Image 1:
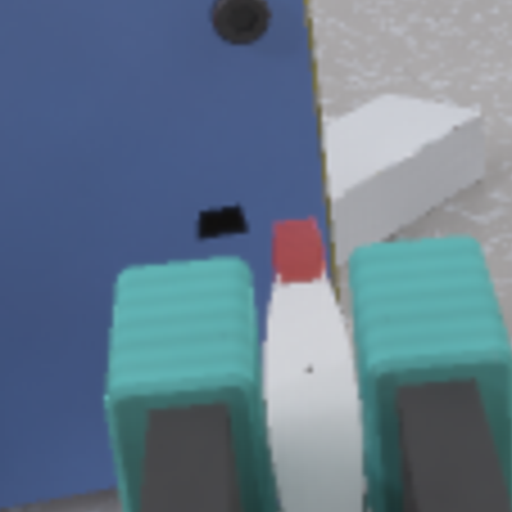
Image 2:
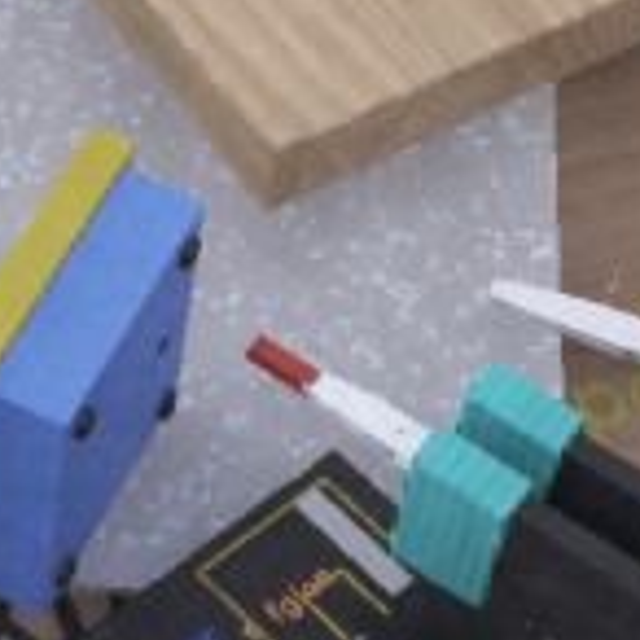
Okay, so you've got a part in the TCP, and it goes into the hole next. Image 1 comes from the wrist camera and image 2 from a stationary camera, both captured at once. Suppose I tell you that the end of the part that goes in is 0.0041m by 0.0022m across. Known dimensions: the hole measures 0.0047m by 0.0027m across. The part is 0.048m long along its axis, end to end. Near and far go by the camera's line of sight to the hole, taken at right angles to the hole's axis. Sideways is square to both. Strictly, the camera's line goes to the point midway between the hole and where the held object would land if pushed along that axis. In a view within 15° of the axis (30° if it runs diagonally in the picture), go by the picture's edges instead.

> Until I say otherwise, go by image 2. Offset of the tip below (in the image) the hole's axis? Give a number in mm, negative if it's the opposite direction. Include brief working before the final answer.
Tip at (253, 344), hole at (163, 345)
Gap along the axis ≈ 12.0 mm
Pushed straight in, it lands at (178, 310)
Its miss has a component of 38.3 px toward the top of the picture
Scale that way ≈ 6.85 px/mm
Offset = 38.3 / 6.85 = 5.6 mm
Final answer: -5.6

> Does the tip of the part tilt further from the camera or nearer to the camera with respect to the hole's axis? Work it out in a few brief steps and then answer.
If it were straight, the part would be seen about 80° from end-on
It's seen about 76° from end-on
Its rear end leans 80 - 76 = 4° nearer to the camera, so its tip points further from the camera
Final answer: Further

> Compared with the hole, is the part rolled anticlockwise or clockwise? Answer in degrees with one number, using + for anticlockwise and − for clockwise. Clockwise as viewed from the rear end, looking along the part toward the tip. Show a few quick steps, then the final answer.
Across its tip, its midline runs from (245, 353) to (261, 335)
Matched to the hole, that would run from (245, 353) to (261, 335)
So it's rolled about 0°
Final answer: 0

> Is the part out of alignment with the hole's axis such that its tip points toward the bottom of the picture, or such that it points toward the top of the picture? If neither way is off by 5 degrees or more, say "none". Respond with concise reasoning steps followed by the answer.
Tip at (253, 344)
20 mm back along its center line: (369, 418)
If it were straight, that would be at (380, 402)
The difference has a component of 19.4 px toward the bottom of the picture
At about 6.98 px/mm, that's 19.4 / 6.98 = 2.8 mm
Its rear end leans asin(2.8 / 20) = 8° that way, so its tip points toward the top of the picture
Final answer: Up
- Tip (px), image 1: (295, 231)
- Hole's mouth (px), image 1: (221, 222)
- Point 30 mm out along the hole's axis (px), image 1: (287, 379)
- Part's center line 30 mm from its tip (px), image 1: (314, 425)
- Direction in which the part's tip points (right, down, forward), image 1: [-0.03, -0.55, 0.83]
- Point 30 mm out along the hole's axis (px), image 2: (352, 432)
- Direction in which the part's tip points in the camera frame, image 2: [-0.77, -0.47, 0.43]
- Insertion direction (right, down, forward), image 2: [-0.86, -0.36, 0.36]
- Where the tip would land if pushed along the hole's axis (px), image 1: (268, 178)

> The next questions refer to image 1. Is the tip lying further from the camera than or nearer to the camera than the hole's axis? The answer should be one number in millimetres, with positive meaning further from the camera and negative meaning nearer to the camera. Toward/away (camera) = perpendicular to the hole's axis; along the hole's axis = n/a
-1.9

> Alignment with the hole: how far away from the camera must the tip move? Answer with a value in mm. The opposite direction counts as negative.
+1.9
